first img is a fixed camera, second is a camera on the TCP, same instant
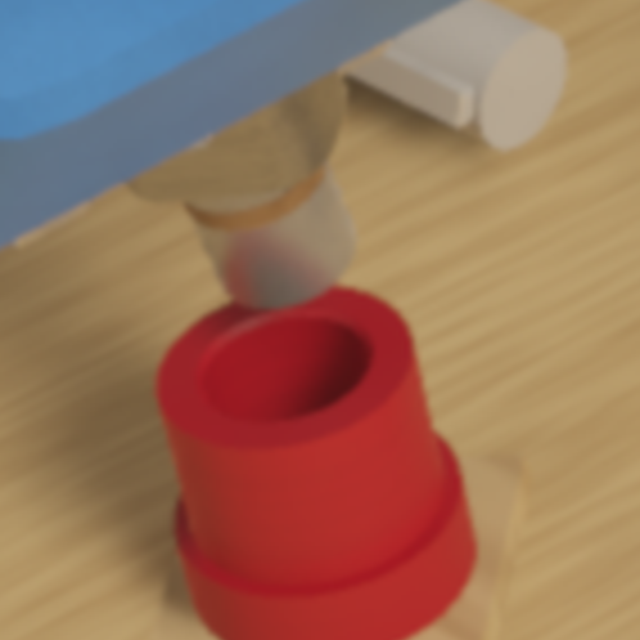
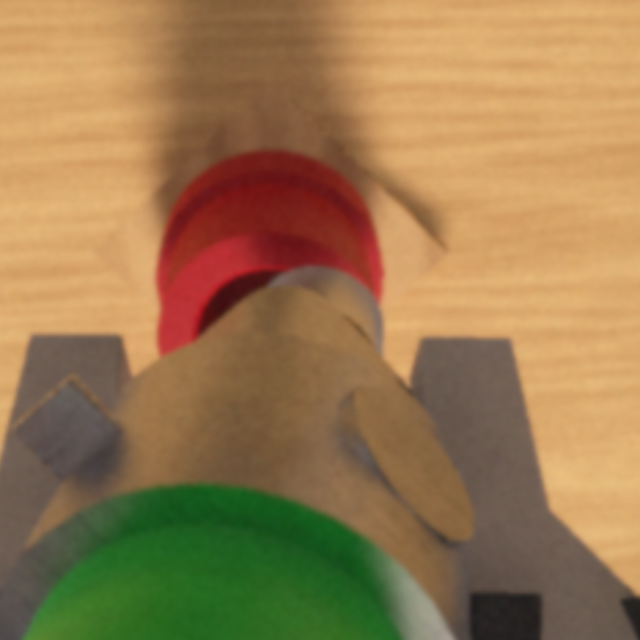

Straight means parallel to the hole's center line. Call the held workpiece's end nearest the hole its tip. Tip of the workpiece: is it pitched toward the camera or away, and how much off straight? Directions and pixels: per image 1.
Away, 3°
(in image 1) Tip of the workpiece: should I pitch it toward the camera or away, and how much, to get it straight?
Toward, 3°
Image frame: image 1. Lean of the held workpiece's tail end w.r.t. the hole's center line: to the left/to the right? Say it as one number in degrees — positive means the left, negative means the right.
7
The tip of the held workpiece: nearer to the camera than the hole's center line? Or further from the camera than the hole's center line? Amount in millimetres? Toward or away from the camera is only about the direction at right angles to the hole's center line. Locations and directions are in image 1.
further, 7.3 mm
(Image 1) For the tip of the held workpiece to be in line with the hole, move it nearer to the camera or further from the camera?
nearer
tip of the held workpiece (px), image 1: (288, 260)
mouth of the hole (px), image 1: (284, 364)
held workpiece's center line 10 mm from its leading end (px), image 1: (260, 193)
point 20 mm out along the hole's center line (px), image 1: (249, 218)
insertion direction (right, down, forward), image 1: [0.14, 0.77, 0.62]
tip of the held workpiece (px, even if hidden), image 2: (318, 326)
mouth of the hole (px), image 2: (268, 337)
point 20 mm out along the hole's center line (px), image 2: (267, 414)
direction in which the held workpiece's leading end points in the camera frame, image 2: [0.13, -0.26, 0.96]
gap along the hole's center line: 8.1 mm
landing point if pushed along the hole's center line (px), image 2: (316, 299)
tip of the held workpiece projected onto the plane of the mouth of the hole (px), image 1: (302, 318)
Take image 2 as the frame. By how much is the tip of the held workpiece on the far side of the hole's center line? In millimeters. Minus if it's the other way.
-5.0
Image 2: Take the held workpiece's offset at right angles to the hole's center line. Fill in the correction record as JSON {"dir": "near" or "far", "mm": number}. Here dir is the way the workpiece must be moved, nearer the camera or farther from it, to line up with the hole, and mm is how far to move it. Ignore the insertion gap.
{"dir": "far", "mm": 5.0}
